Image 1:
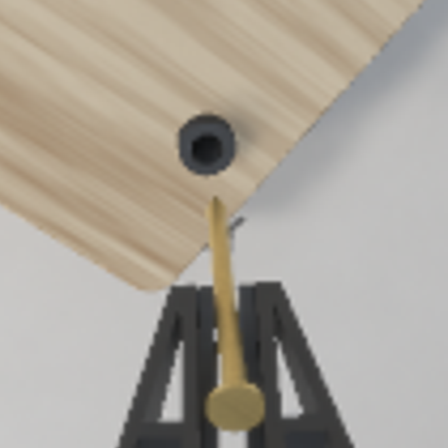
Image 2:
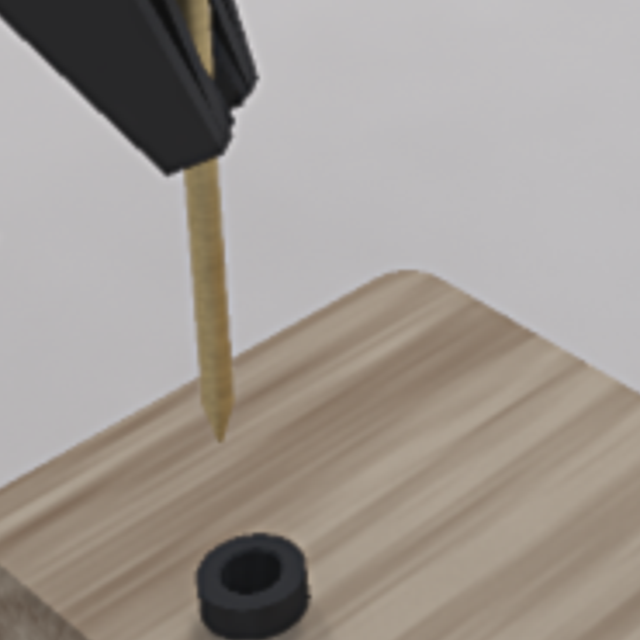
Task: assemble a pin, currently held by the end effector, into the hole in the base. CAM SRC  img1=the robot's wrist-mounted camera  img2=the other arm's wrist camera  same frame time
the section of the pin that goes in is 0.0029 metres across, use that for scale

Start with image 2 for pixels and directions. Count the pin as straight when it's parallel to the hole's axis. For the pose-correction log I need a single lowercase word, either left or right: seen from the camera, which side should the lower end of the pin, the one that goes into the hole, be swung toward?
right
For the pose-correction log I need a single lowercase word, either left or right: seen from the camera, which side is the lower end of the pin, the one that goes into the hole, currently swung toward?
left
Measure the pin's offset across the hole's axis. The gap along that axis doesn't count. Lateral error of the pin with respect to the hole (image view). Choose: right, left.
Left
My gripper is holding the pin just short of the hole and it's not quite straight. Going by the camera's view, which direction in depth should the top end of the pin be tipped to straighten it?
Toward the camera
